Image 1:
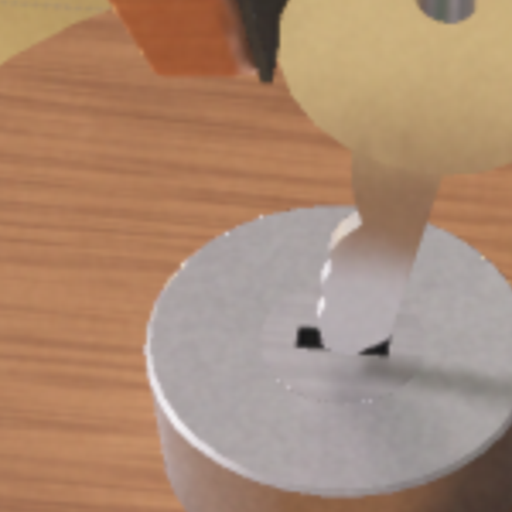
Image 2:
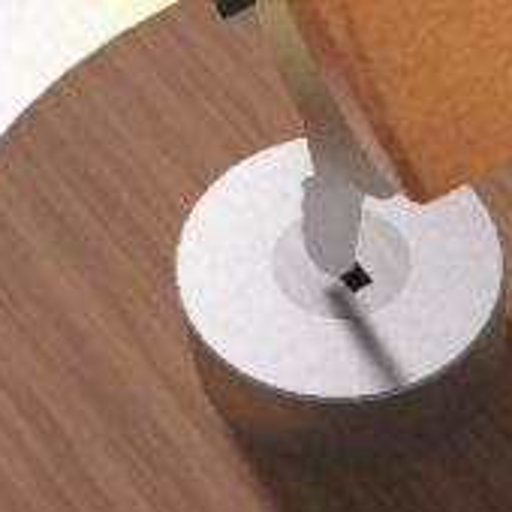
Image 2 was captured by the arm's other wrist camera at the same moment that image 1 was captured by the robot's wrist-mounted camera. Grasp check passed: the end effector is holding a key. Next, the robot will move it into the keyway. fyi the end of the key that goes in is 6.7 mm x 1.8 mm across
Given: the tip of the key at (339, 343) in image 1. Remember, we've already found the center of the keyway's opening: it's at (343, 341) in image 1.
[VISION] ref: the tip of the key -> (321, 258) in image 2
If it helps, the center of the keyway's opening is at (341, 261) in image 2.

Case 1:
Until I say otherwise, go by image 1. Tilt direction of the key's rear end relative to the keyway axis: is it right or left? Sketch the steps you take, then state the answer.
Tip at (339, 343)
30 mm back along its center line: (427, 49)
If it were straight, that would be at (318, 27)
The difference has a component of 107.6 px right
At about 15.58 px/mm, that's 107.6 / 15.58 = 6.9 mm
Its rear end leans asin(6.9 / 30) = 13° that way, so its tip points left
So: right
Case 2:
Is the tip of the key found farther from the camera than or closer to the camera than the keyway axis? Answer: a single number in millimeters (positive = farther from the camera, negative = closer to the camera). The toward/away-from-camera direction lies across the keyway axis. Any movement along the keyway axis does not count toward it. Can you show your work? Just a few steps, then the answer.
Image 1: tip at (339, 343), keyway at (343, 341)
Image 2: tip at (321, 258), keyway at (341, 261)
Let g be the gap along the axis, d the offset away from image 1's camera, and s the offset to the right in image 1
s ≈ -0.3 mm
In image 1 it looks -0.2 mm out along the axis: 0.67 g + 0.74 d = -0.2
In image 2 it looks -1.7 mm across the axis (right is positive): 0.79 d + 0.61 s = -1.7
Solving: g = 1.8 mm, d = -1.9 mm
So: -1.9
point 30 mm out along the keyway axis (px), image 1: (324, 30)
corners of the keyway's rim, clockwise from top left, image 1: (298, 325), (391, 334), (388, 357), (294, 348)
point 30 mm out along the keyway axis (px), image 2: (311, 13)
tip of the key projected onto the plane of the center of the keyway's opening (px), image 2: (323, 270)
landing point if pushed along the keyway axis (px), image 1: (340, 359)
